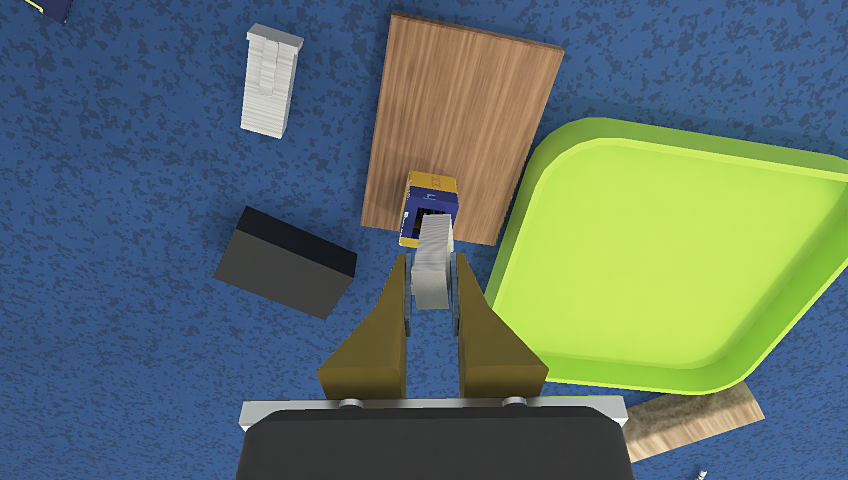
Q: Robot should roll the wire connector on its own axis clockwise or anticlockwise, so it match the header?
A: clockwise

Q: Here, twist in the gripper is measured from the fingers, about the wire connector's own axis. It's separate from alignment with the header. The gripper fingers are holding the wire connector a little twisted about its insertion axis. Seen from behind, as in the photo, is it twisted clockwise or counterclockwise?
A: Counterclockwise

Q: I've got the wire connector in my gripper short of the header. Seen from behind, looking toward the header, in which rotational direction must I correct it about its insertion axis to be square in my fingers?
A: Clockwise

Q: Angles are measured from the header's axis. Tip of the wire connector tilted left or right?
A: Right

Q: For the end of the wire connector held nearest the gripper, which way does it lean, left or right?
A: left

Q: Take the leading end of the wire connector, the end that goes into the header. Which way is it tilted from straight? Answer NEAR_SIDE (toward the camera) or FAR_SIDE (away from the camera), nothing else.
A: FAR_SIDE

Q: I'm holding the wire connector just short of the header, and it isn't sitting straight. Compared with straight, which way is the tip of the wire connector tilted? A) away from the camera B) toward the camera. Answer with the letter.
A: A

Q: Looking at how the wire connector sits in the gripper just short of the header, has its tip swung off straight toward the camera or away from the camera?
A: Its tip has swung 2° away from the camera.

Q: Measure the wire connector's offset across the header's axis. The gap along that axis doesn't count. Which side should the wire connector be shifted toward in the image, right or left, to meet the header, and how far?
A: Left, 3.4 mm
